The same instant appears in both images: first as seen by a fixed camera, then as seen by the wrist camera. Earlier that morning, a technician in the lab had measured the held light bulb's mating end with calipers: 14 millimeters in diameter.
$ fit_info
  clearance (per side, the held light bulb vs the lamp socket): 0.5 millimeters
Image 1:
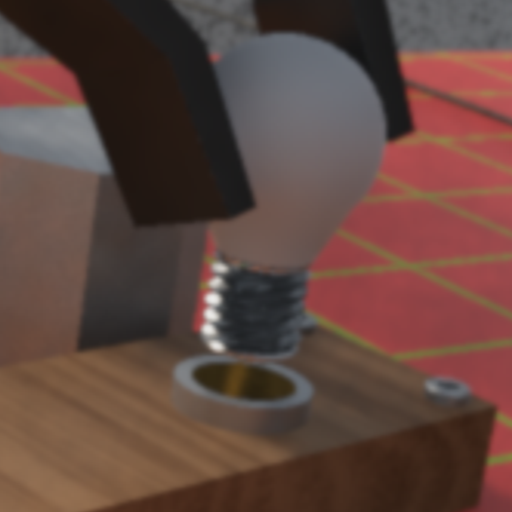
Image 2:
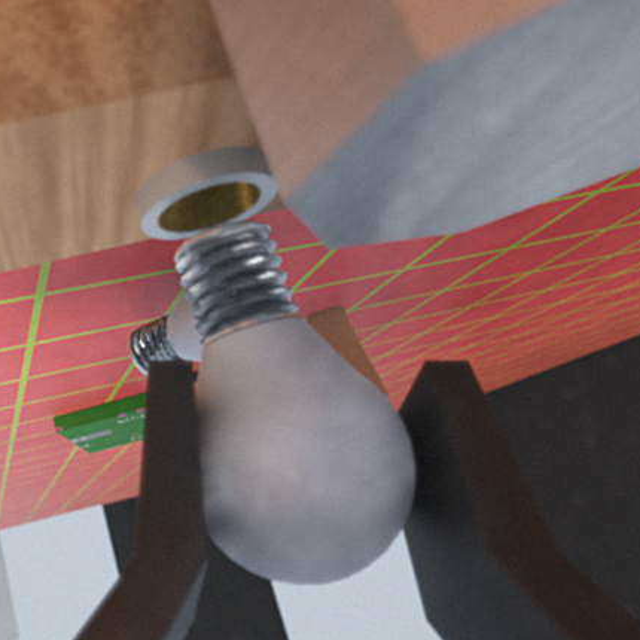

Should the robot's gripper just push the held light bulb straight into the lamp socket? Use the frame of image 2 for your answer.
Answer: Yes. It's lined up and straight, so slide it straight in.
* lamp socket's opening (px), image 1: (243, 380)
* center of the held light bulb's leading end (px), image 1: (249, 346)
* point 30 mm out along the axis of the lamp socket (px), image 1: (275, 176)
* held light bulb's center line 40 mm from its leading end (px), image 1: (294, 68)
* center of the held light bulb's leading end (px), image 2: (220, 241)
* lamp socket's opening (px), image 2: (209, 208)
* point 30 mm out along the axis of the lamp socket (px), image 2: (277, 419)
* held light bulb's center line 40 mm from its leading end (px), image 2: (322, 542)
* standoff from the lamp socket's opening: 5.2 mm
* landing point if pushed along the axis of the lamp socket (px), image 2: (209, 208)
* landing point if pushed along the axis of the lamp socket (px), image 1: (243, 380)
